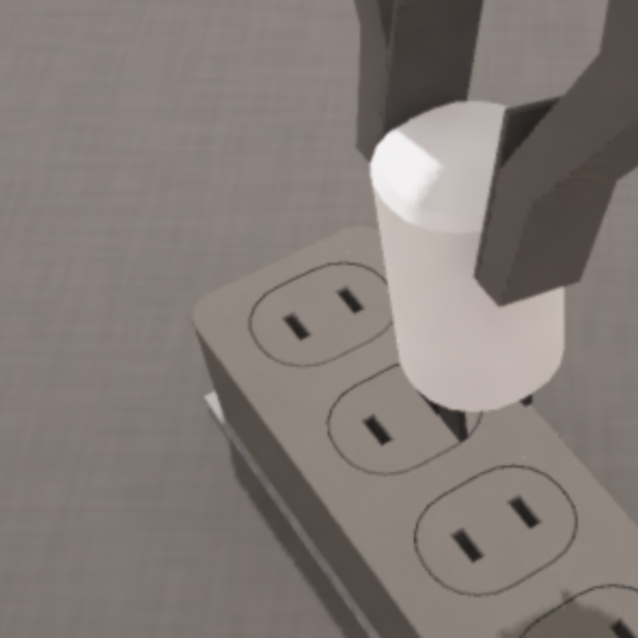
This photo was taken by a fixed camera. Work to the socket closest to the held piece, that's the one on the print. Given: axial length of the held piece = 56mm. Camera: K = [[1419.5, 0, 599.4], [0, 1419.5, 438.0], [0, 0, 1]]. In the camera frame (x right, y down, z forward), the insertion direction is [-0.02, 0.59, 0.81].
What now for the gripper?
It's lined up and straight, so guide it straight in.
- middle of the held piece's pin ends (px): (486, 412)
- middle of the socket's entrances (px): (496, 528)
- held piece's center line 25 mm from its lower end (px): (478, 312)
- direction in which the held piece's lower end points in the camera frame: [-0.02, 0.59, 0.81]
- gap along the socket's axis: 35.8 mm
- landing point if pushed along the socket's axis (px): (495, 527)
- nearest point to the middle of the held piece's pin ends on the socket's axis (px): (487, 412)
